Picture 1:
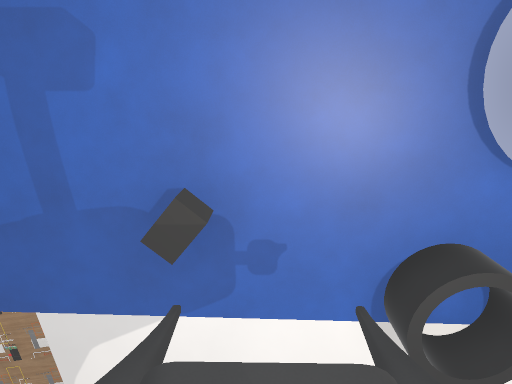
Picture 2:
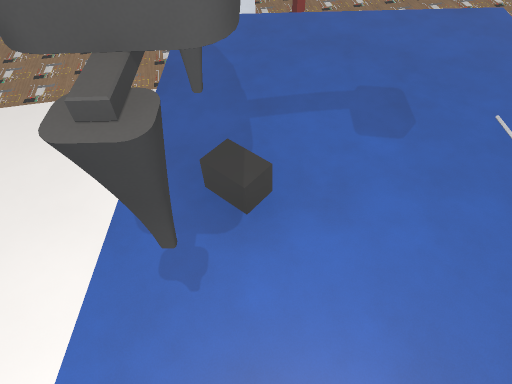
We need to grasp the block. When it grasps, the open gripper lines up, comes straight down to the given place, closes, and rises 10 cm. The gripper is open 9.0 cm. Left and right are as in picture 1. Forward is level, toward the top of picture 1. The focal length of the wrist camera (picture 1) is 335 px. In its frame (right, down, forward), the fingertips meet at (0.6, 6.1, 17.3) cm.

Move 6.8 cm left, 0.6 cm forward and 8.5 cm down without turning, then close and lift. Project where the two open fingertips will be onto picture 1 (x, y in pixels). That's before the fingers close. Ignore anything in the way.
(119, 234) and (237, 234)

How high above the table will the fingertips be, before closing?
1.7 cm

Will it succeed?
Yes.
